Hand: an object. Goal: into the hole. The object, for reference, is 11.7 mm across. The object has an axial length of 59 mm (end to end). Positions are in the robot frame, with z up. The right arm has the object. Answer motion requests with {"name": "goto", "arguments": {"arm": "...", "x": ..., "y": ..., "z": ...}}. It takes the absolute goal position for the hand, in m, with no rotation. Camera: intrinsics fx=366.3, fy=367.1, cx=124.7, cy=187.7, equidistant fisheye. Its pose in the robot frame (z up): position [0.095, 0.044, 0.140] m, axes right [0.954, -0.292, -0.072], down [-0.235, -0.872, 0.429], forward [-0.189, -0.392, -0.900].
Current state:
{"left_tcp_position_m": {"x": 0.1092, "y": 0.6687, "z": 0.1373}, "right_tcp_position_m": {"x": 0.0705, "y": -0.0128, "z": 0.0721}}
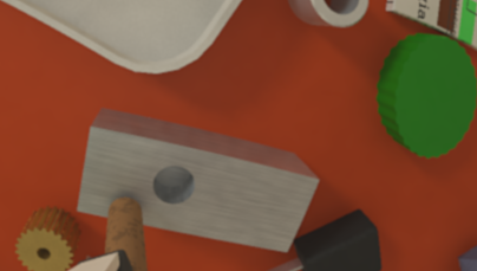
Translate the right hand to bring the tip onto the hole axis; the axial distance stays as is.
{"name": "goto", "arguments": {"arm": "right", "x": 0.0892, "y": -0.0081, "z": 0.0721}}

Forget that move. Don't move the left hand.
{"name": "goto", "arguments": {"arm": "left", "x": 0.1092, "y": 0.6687, "z": 0.1373}}
